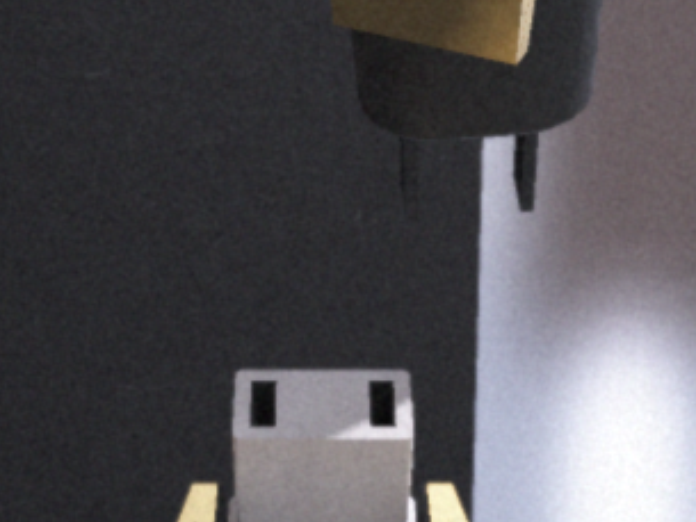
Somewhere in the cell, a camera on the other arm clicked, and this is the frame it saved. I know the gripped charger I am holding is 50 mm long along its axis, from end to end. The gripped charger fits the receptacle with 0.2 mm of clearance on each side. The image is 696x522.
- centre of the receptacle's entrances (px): [322, 403]
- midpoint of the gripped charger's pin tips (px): [466, 200]
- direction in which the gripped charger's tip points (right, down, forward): [0.06, 0.64, 0.77]
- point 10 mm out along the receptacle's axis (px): [323, 330]
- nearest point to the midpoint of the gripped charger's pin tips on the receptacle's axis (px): [323, 321]
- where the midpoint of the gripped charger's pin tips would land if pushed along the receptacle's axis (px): [459, 279]
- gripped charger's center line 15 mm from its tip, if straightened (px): [476, 79]
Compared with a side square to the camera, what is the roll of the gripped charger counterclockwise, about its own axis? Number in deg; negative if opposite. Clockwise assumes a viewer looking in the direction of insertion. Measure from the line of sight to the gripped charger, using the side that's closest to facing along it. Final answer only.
+7
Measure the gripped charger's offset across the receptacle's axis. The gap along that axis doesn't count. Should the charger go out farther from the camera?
No
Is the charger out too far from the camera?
Yes
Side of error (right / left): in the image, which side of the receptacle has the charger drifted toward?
Right
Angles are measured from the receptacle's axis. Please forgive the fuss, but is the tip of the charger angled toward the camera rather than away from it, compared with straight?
No
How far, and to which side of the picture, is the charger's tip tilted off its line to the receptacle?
3° to the right
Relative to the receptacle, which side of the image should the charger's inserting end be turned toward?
Left
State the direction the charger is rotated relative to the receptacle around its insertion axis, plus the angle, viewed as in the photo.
counterclockwise, 2°
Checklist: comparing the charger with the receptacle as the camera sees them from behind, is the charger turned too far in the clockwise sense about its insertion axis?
No
